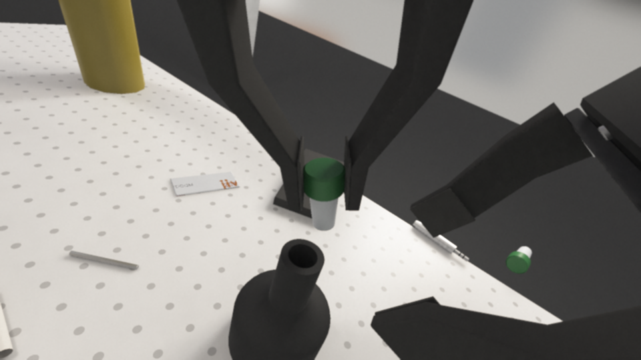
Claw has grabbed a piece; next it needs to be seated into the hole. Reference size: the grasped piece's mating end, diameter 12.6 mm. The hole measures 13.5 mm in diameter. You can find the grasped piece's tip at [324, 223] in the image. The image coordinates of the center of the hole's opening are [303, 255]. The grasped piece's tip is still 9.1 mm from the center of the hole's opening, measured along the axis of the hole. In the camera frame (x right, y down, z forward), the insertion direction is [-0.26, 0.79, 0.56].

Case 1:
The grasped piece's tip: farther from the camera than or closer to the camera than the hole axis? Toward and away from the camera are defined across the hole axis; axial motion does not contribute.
farther

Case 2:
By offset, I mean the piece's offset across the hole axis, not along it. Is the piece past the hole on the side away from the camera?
Yes

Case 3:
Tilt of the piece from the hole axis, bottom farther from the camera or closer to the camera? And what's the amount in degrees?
farther, 4 degrees

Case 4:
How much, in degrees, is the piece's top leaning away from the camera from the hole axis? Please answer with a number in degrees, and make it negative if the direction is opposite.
-4

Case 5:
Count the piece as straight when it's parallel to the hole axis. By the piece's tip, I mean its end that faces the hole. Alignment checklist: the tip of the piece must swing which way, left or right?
left

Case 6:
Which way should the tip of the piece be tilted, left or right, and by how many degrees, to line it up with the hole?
Left, 15 degrees

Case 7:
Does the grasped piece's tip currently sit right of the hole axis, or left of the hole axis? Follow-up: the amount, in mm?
right, 3.9 mm

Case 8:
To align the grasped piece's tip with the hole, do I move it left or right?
left

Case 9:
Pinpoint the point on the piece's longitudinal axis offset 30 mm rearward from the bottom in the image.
[324, 170]

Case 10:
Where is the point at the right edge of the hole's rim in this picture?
[317, 261]

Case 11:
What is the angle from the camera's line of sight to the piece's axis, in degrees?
46 degrees

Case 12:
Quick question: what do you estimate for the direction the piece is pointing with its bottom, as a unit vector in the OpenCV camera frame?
[0.00, 0.81, 0.59]

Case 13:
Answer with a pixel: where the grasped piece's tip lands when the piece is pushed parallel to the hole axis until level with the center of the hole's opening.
[319, 236]

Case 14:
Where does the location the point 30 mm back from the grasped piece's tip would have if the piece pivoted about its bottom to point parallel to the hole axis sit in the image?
[343, 171]
